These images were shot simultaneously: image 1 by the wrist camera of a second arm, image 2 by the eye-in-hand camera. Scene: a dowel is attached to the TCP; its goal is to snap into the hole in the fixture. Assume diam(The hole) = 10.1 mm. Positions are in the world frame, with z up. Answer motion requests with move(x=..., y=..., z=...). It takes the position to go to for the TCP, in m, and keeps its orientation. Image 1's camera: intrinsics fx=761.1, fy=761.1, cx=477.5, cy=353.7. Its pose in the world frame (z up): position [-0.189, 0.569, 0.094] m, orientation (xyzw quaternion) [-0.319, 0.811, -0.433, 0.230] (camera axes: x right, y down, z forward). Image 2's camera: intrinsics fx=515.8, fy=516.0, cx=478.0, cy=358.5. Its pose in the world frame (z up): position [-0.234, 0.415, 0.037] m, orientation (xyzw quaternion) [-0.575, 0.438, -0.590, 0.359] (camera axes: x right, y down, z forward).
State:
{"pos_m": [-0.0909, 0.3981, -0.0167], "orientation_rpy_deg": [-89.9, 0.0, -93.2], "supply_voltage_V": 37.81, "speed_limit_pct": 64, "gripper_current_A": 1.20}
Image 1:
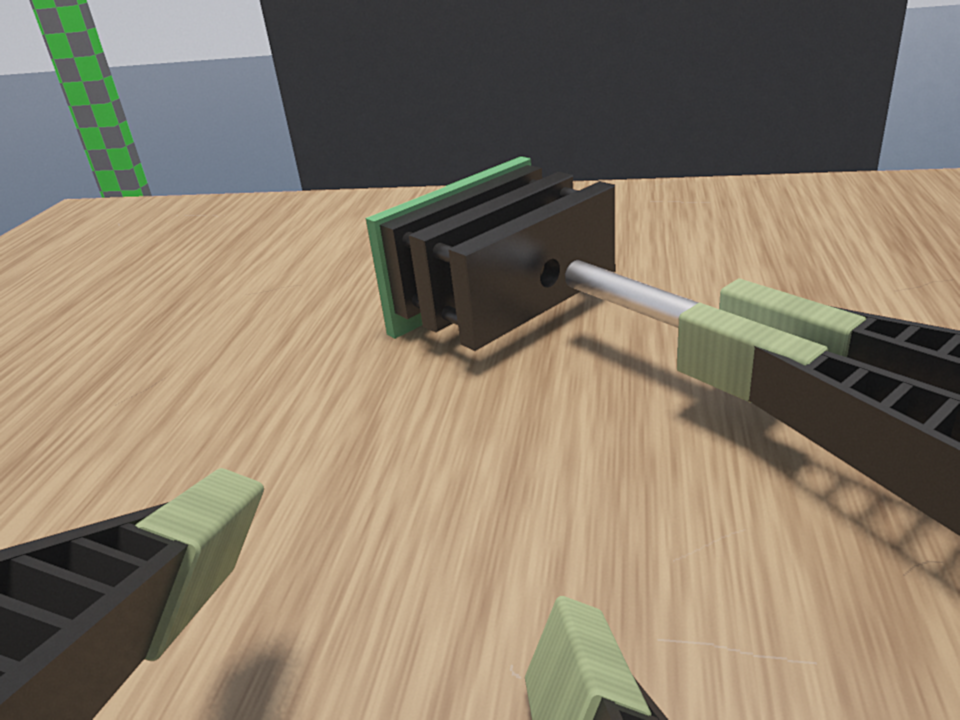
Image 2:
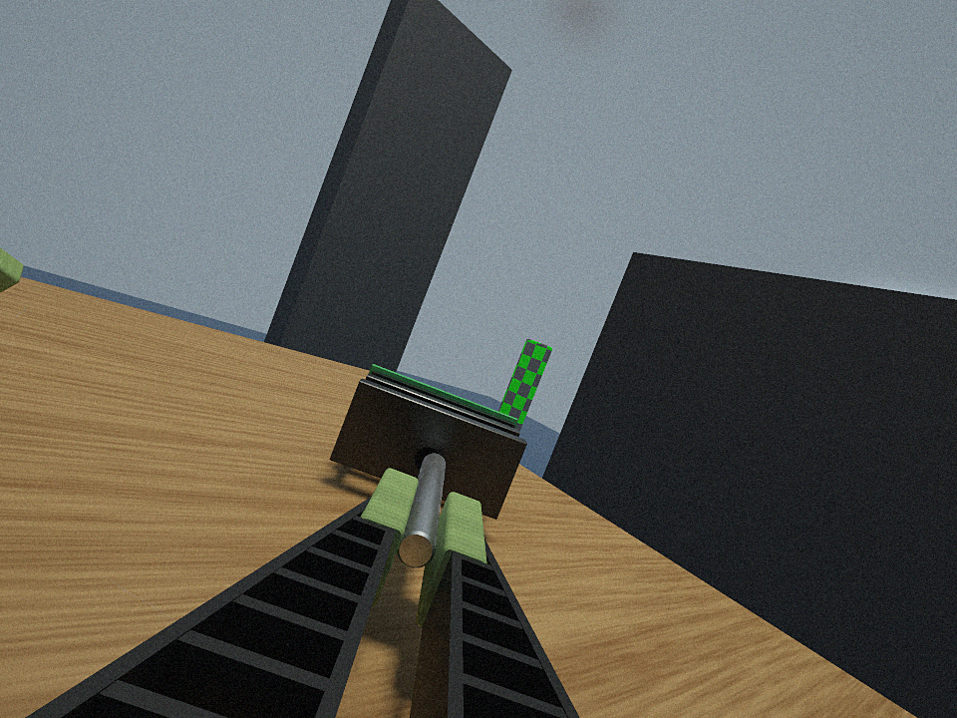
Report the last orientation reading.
[-89.9, 0.0, -93.2]
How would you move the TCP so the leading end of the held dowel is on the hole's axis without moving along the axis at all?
move(x=-0.0909, y=0.4006, z=-0.0180)
